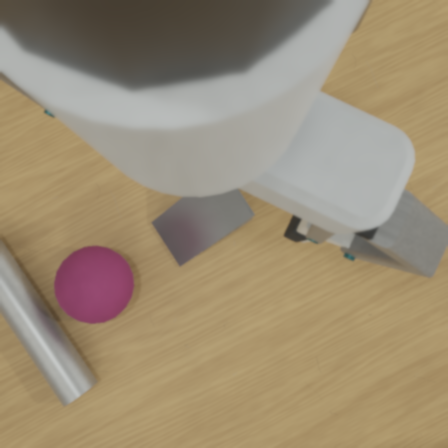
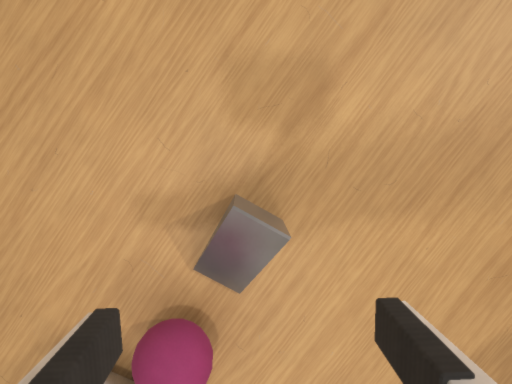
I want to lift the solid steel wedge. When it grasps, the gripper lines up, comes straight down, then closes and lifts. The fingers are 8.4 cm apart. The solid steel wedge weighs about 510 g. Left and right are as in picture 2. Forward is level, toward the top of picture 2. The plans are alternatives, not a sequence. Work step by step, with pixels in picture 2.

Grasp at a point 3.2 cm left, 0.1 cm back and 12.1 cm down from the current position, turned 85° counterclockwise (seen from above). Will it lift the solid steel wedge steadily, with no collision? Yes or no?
Open fingertips: [198, 292] and [202, 172]
Their height above the table: 1.7 cm
Way in: clear.
The fingers overlap it by 0.6 cm from their tips.
They meet a corner or a slope.
That's too steep for friction to hold.
Answer: No

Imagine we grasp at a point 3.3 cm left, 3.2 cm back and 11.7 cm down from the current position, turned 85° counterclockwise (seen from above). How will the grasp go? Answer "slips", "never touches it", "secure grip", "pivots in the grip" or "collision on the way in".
Open fingertips: [196, 338] and [201, 220]
Their height above the table: 2.1 cm
Way in: a finger hits the ball at [178, 380].
Answer: collision on the way in
